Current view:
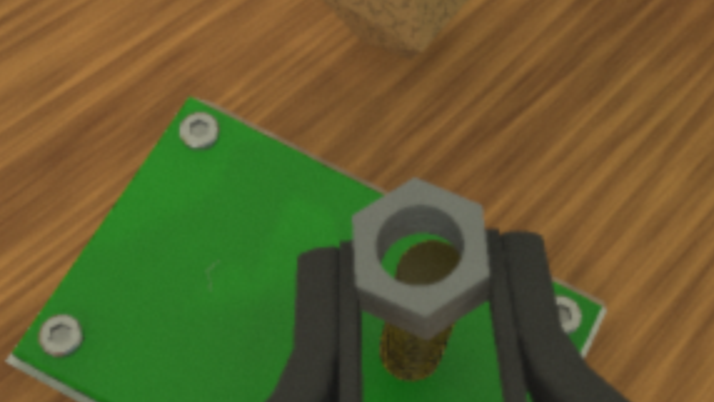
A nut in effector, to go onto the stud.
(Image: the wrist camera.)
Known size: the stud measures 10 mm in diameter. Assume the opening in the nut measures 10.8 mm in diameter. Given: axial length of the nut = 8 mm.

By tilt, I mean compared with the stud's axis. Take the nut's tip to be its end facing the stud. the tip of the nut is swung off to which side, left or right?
right
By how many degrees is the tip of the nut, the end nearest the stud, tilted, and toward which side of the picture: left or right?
8° to the right
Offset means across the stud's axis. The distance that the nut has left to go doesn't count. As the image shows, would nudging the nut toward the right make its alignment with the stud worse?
No
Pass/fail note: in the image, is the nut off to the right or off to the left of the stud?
Off to the left
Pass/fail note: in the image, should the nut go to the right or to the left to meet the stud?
To the right
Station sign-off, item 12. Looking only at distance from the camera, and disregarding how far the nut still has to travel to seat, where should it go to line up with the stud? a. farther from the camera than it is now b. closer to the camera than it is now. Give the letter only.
a
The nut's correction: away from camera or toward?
Away from the camera.
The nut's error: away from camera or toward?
Toward the camera.
